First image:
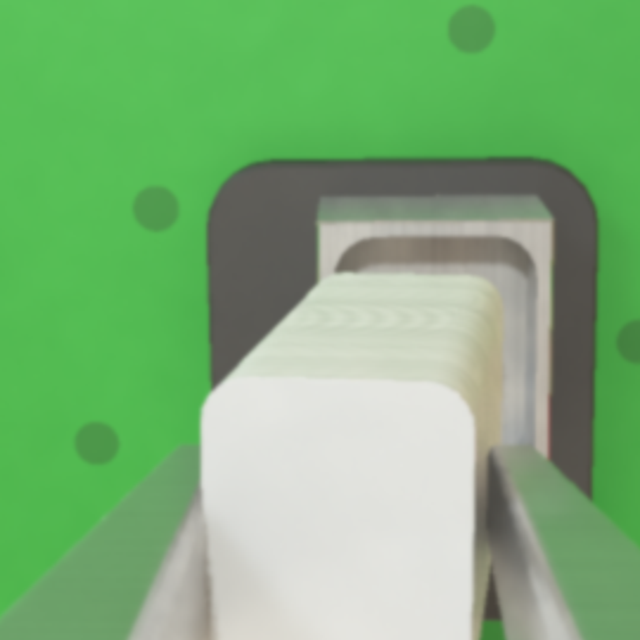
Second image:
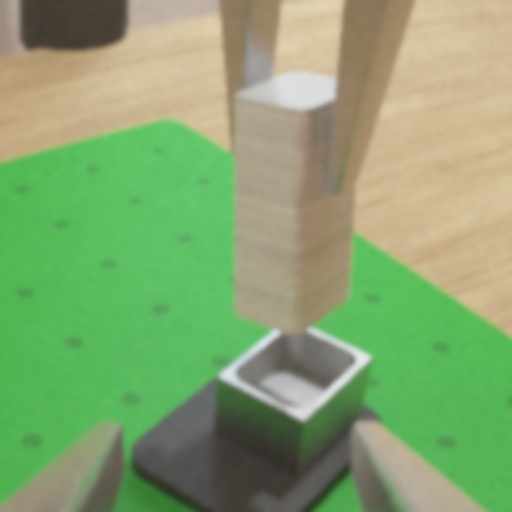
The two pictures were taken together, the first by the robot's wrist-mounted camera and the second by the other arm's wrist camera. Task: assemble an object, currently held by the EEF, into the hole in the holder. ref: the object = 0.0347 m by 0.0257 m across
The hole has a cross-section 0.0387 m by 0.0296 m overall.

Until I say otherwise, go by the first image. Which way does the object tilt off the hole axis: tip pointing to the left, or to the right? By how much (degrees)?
7° right
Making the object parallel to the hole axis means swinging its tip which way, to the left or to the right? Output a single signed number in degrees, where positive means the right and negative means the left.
-7
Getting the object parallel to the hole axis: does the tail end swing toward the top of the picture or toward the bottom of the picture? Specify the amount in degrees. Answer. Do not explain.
3° down
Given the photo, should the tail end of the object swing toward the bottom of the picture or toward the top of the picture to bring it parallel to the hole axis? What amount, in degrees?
3° down
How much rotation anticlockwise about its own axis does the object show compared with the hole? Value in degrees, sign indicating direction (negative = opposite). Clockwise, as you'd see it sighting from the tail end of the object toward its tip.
-1
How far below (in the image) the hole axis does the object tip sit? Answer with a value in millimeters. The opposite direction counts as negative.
-1
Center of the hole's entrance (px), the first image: [435, 366]
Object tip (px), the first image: [405, 402]
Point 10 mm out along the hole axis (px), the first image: [438, 383]
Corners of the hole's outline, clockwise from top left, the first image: [332, 236], [538, 235], [534, 491], [335, 493]
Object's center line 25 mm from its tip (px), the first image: [386, 446]
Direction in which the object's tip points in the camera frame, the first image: [0.12, -0.20, 0.97]
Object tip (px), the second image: [292, 304]
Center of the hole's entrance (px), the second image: [297, 365]
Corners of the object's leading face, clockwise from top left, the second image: [228, 313], [289, 273], [354, 295], [296, 337]
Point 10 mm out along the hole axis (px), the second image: [300, 342]
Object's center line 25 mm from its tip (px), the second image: [295, 233]
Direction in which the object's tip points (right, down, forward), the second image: [0.00, 0.84, 0.55]
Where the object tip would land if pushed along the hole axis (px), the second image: [285, 359]
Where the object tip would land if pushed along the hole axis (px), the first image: [401, 363]
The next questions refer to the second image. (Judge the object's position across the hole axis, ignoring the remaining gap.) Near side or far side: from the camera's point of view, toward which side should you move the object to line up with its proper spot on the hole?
Near side
